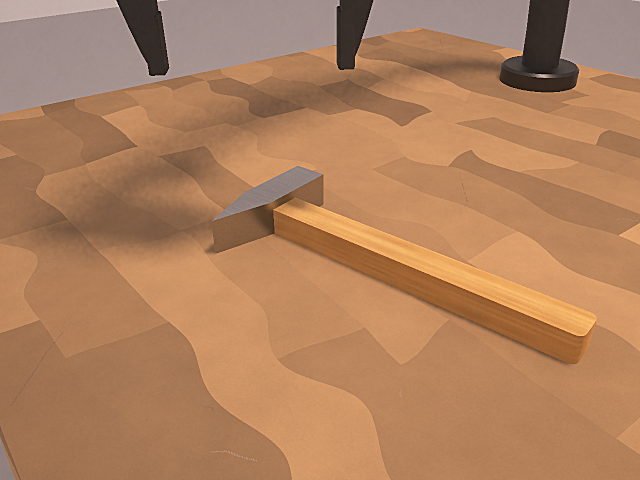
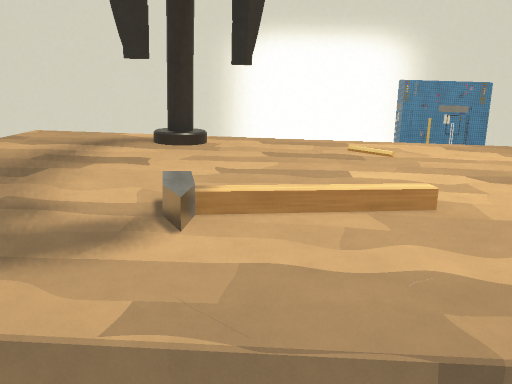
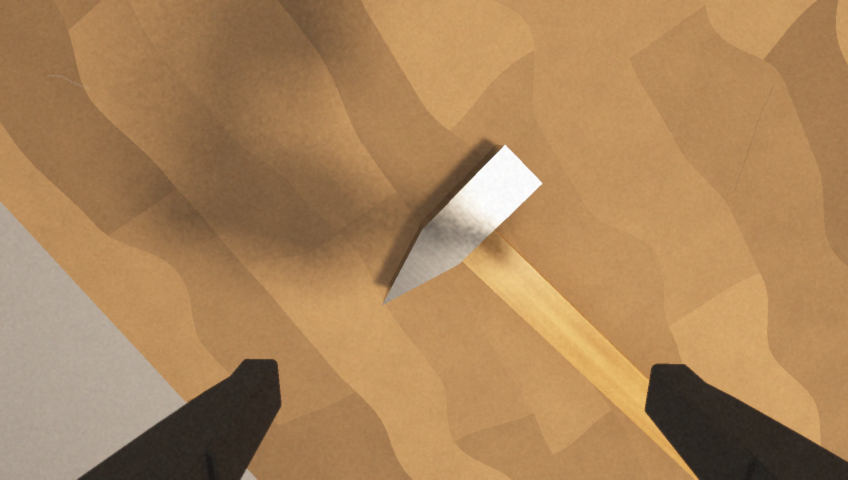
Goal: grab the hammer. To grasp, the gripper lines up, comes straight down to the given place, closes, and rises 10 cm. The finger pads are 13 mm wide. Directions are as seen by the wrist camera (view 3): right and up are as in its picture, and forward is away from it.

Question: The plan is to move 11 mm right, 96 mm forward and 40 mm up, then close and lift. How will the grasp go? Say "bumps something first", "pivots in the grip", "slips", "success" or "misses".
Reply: success

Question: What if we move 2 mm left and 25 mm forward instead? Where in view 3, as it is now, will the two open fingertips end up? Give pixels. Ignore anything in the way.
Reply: (301, 356) and (599, 360)

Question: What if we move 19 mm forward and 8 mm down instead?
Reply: (302, 387) and (614, 391)
